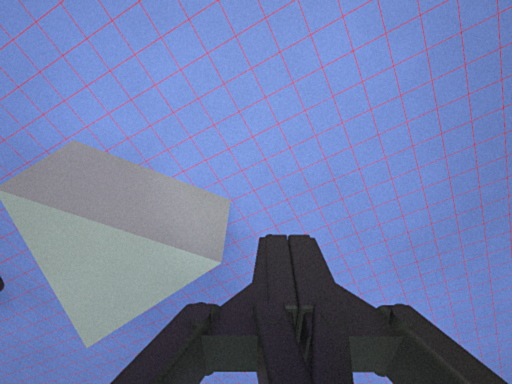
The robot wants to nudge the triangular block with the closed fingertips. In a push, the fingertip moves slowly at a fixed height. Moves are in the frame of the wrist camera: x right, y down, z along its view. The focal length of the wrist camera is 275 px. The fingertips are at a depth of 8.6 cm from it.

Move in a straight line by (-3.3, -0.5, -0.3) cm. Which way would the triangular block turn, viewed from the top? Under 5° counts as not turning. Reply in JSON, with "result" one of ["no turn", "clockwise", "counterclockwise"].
{"result": "counterclockwise"}

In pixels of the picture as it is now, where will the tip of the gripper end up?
(178, 240)

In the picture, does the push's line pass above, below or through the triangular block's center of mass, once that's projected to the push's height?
Above it

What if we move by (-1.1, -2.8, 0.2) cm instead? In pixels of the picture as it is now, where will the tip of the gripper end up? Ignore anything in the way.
(250, 166)

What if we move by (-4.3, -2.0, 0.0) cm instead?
(148, 191)
